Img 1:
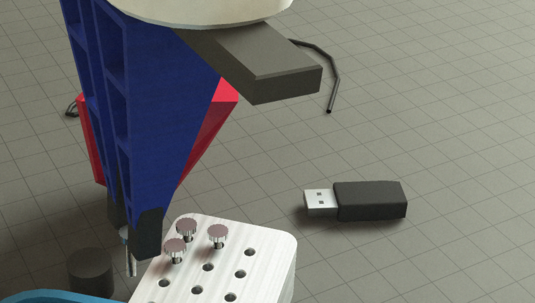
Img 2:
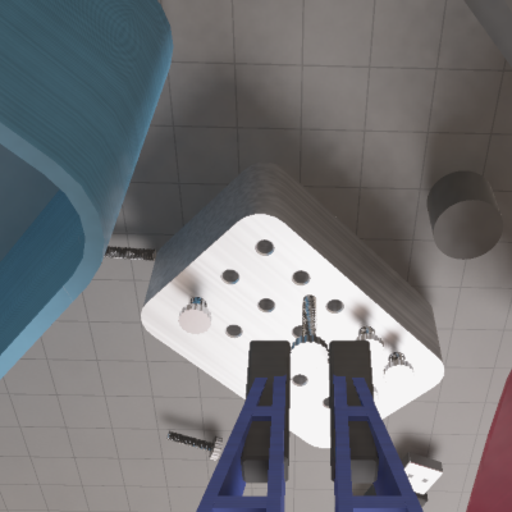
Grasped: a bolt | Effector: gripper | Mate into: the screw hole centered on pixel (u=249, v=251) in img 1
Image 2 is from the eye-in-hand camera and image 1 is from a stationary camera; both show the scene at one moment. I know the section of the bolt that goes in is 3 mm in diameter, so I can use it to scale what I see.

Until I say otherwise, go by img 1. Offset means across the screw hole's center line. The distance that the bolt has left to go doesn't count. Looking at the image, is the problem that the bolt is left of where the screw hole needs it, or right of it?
It's left of it.

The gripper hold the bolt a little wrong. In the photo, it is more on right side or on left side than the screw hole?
Left side

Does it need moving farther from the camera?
Yes.

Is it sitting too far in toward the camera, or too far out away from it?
Too far in toward the camera
